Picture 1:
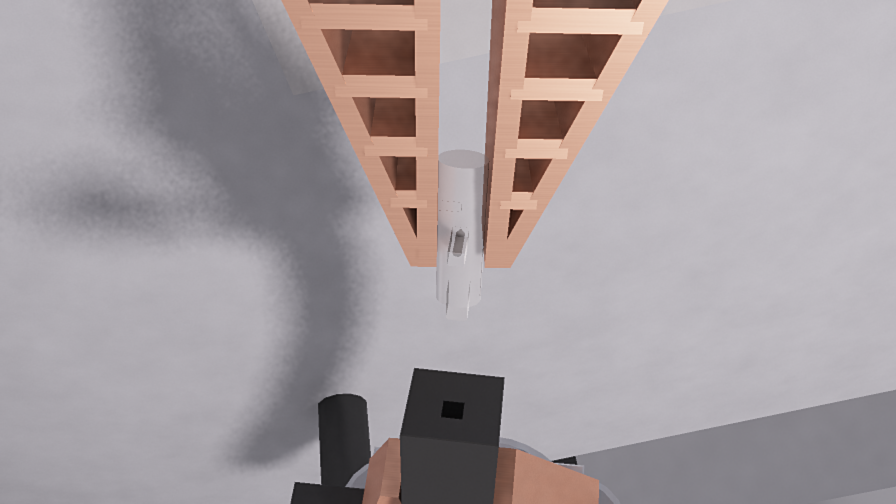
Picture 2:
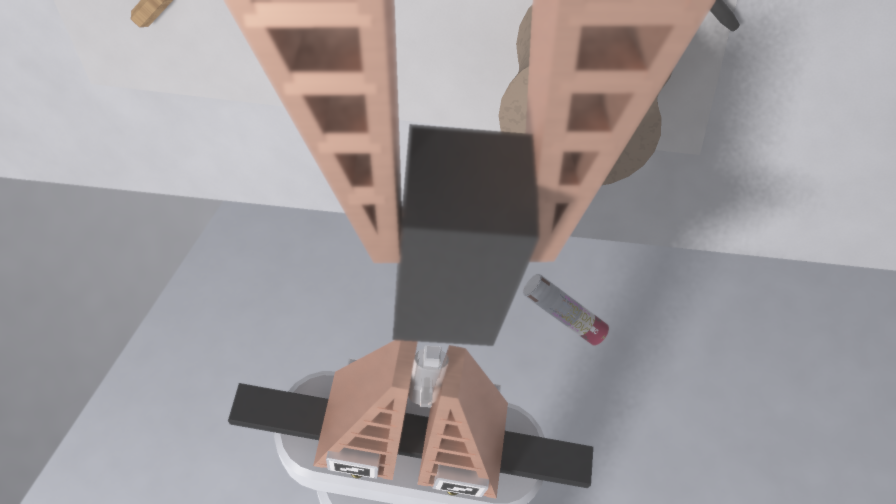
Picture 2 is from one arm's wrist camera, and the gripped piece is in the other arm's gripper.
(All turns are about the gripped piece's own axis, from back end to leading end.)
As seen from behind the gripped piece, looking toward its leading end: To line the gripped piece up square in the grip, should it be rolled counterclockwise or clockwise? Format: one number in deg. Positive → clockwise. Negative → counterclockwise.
-7
